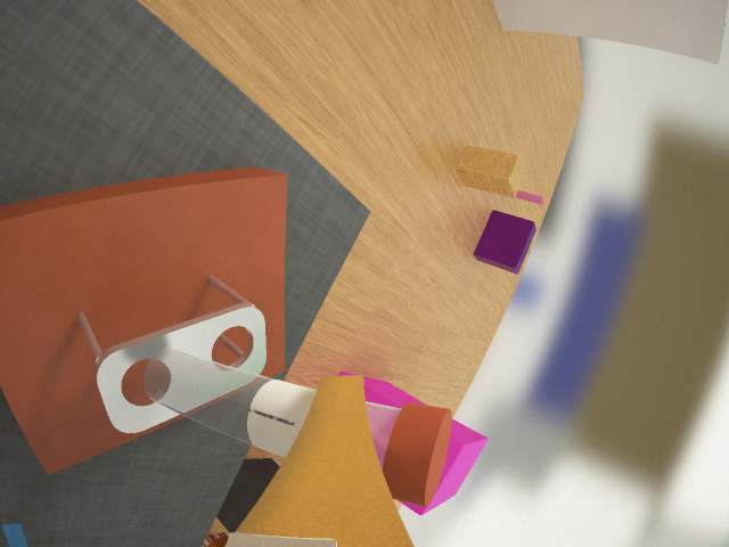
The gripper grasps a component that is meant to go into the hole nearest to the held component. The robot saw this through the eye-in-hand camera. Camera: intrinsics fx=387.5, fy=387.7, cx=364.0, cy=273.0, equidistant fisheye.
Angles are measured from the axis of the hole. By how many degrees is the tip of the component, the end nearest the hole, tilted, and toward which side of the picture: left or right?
20° to the left

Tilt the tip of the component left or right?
Right

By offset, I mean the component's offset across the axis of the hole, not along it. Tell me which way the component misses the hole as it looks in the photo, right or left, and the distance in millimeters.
Right, 10 millimeters

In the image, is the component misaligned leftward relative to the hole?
No

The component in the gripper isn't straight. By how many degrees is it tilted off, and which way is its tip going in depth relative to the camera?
4°, tip away from the camera

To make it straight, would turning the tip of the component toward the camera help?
Yes

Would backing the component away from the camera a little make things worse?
No

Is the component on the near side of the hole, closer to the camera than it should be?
Yes
